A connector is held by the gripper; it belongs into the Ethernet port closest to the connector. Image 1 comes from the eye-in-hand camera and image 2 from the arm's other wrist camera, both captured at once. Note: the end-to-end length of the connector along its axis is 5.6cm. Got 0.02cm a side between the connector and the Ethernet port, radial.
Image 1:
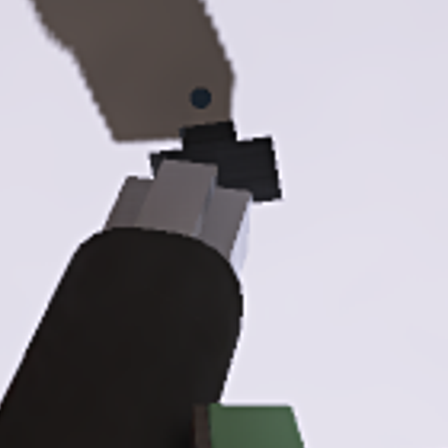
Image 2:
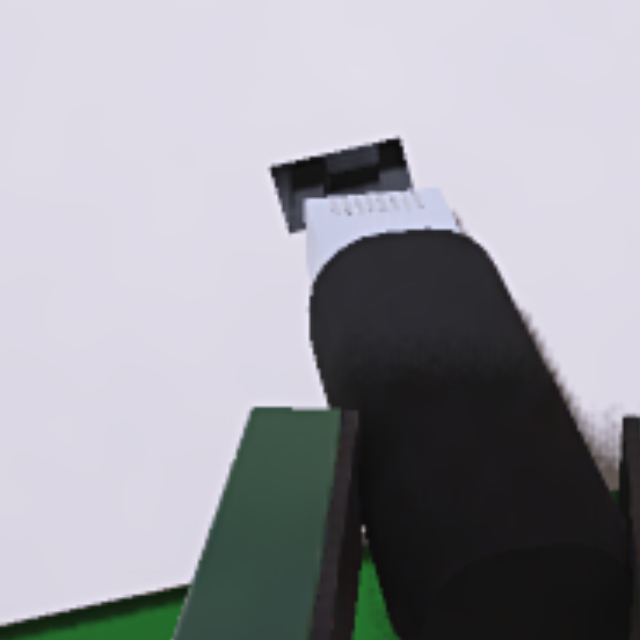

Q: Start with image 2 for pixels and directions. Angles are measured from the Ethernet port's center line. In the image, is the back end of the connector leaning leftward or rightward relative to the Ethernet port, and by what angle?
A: Rightward, 8°

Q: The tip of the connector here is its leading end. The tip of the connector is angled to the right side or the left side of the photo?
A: It is angled to the left side.

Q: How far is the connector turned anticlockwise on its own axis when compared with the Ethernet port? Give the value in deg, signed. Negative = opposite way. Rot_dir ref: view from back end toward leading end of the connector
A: -13

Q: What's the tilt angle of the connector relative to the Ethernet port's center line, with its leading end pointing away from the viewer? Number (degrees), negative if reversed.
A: 1
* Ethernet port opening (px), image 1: [215, 176]
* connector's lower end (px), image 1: [187, 213]
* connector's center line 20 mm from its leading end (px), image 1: [142, 331]
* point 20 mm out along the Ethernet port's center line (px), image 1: [208, 283]
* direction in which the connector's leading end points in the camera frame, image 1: [0.25, -0.51, 0.82]
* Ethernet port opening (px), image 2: [344, 185]
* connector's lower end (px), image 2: [372, 227]
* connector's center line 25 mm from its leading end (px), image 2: [429, 373]
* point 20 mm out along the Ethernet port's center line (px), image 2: [347, 296]
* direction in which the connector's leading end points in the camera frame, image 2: [-0.22, -0.45, 0.87]
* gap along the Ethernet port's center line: 7.9 mm
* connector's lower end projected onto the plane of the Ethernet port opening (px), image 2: [369, 186]
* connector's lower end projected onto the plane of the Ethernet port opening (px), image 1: [191, 174]

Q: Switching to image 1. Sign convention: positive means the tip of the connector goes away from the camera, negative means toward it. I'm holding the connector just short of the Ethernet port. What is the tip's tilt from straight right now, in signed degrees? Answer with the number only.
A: -2
